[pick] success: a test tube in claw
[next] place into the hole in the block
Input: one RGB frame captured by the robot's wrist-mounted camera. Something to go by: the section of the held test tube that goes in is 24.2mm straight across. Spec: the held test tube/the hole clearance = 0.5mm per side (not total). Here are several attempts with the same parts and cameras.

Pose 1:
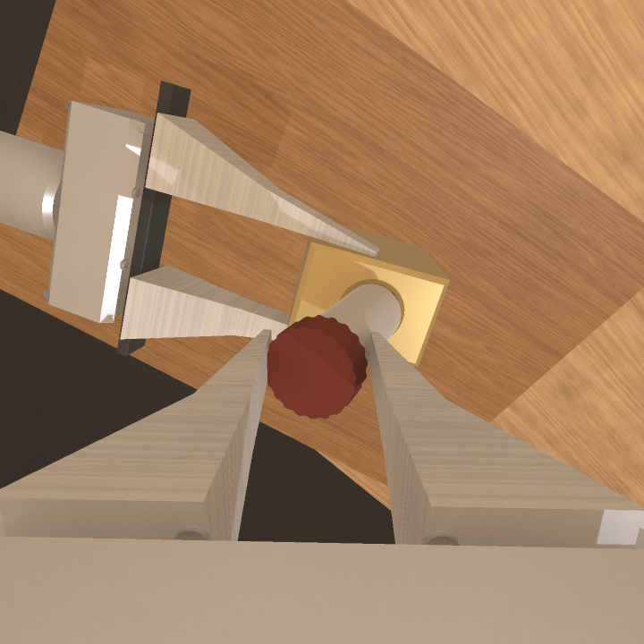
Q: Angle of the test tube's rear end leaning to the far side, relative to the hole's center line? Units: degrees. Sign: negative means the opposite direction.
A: -7
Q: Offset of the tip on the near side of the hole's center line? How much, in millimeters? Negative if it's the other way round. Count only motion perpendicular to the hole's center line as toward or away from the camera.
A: 3

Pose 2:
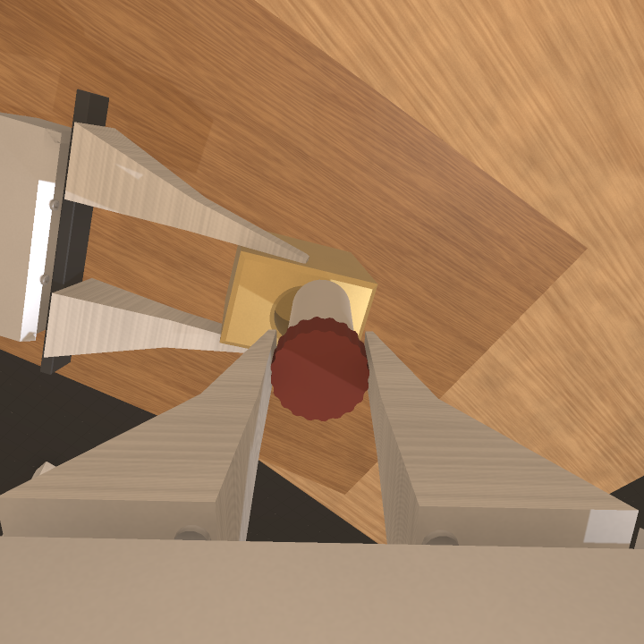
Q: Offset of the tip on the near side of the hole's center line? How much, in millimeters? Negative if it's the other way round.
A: 5

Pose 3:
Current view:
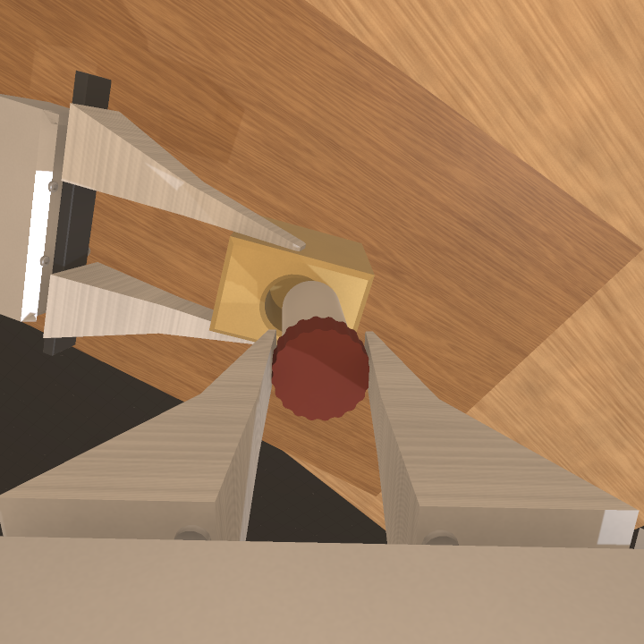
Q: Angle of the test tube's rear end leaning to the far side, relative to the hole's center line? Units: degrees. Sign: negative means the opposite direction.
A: -1
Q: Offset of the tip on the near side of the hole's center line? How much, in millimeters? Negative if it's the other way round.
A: 1

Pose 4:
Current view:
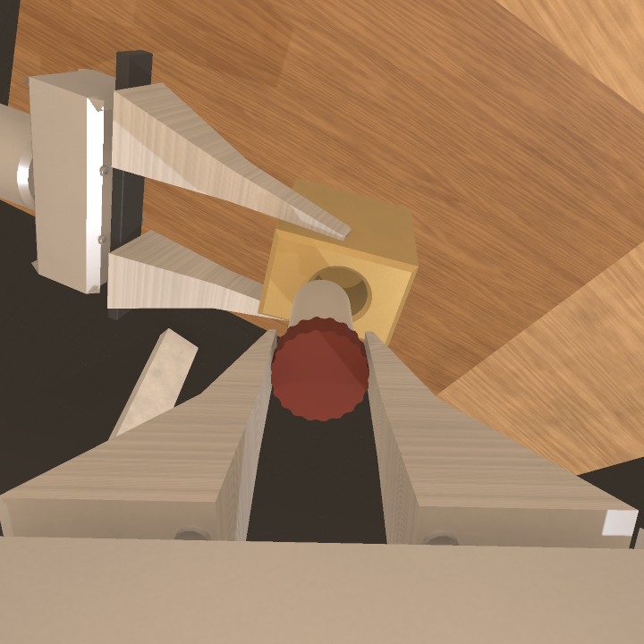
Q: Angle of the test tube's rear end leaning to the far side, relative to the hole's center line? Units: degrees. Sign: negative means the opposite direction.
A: -13
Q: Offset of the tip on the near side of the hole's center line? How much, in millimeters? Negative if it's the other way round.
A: -1

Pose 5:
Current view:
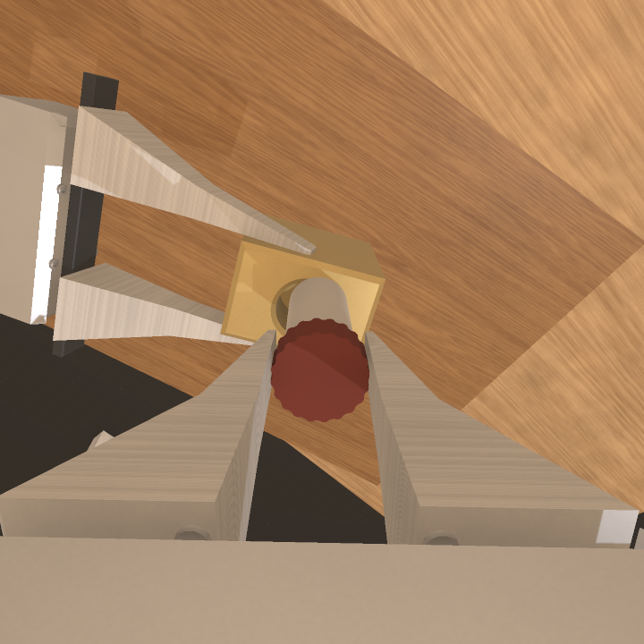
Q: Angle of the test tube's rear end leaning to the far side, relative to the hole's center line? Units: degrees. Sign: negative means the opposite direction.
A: 0
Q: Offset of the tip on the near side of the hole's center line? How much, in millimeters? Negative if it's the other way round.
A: 4

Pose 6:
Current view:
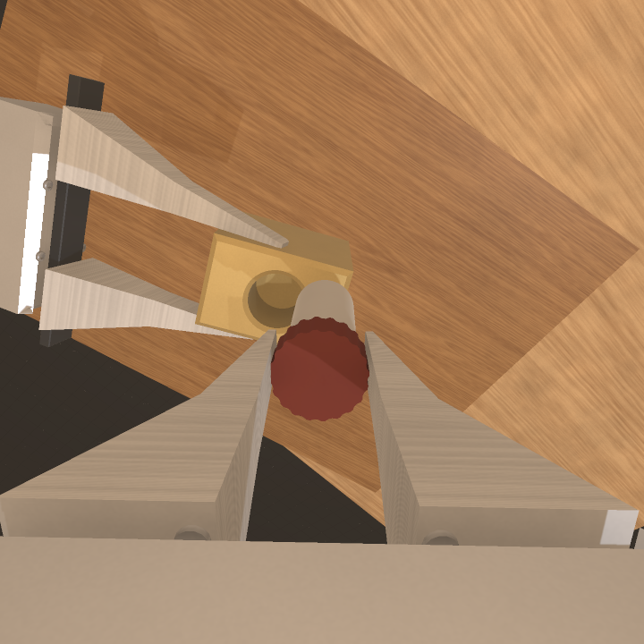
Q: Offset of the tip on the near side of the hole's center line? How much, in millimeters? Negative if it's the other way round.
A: 5

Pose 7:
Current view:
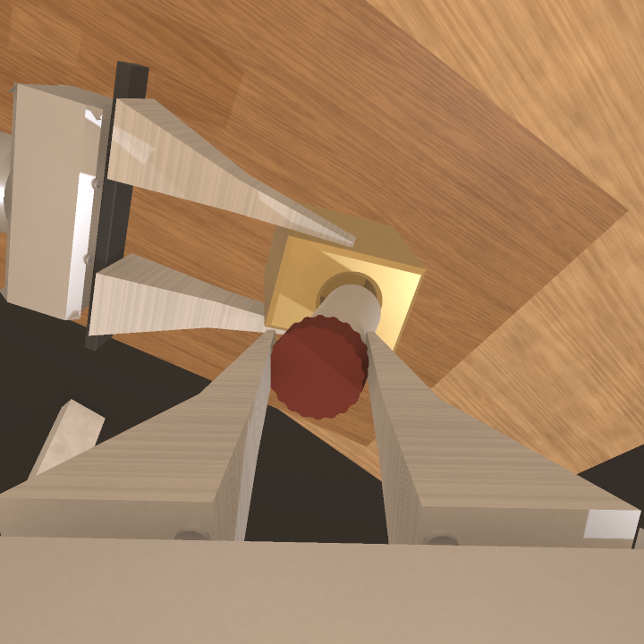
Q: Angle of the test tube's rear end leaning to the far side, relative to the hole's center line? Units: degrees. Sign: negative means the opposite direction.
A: -14
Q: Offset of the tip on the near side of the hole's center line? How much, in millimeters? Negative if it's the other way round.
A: 0

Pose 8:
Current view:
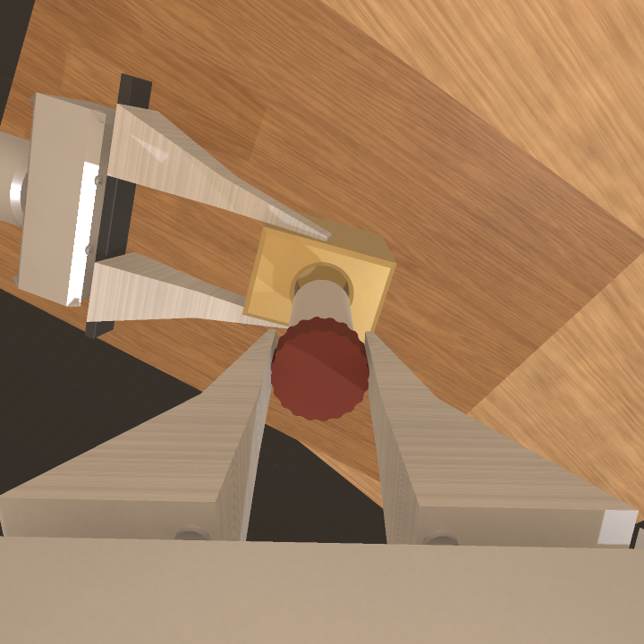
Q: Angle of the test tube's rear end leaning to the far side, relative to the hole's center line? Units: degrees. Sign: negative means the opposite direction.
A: 0
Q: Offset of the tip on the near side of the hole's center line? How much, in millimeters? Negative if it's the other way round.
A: 0
